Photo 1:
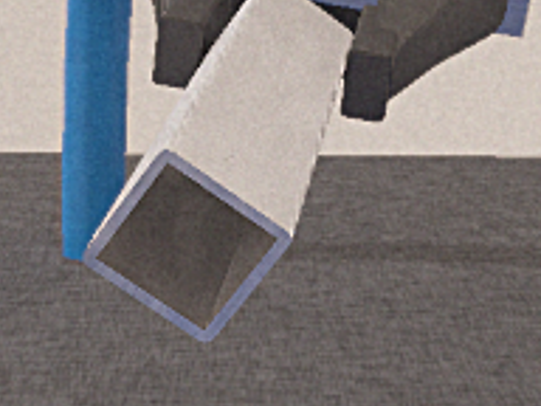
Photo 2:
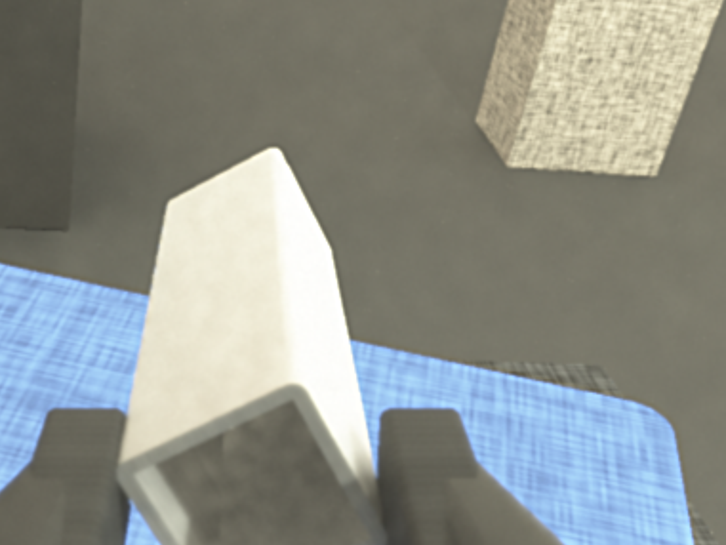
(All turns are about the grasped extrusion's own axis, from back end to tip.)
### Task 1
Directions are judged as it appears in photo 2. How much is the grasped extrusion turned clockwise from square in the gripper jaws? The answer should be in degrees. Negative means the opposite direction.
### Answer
-28
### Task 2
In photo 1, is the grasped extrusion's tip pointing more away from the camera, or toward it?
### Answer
Toward
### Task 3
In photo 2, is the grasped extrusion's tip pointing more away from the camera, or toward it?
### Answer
Away
